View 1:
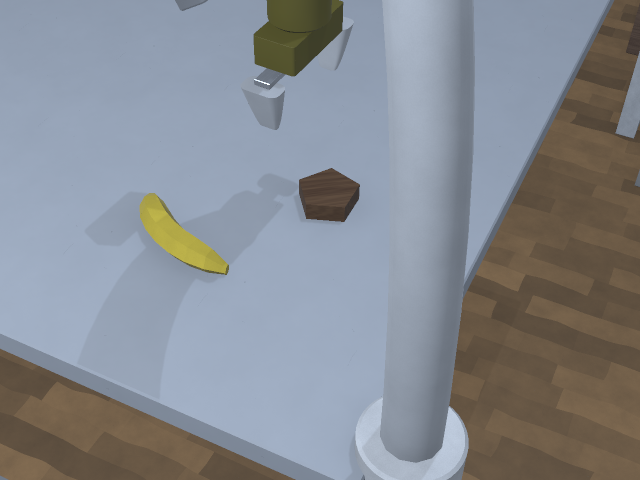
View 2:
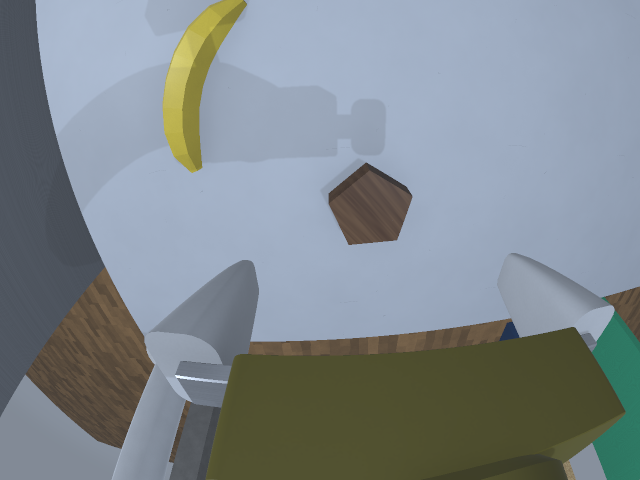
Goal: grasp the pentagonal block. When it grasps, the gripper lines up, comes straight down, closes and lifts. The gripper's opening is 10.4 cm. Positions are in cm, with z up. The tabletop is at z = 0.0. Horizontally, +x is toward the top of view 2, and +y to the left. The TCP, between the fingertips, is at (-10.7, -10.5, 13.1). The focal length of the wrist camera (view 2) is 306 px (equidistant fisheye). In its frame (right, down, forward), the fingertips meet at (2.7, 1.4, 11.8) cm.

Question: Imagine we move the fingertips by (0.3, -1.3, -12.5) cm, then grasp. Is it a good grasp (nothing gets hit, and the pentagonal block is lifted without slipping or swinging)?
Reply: No.

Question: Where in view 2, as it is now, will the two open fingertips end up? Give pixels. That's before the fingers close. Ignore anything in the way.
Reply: (305, 170) and (439, 170)
